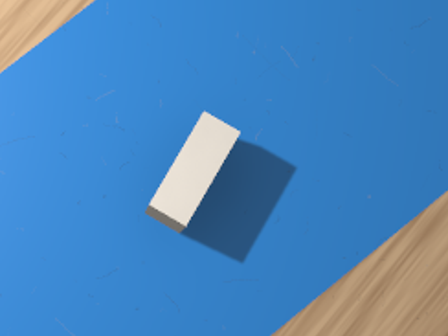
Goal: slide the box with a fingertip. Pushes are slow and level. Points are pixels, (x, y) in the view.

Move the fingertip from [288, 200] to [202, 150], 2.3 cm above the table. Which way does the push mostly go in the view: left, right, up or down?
left

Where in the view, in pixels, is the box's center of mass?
[191, 173]

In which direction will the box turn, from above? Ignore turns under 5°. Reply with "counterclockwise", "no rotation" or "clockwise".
counterclockwise
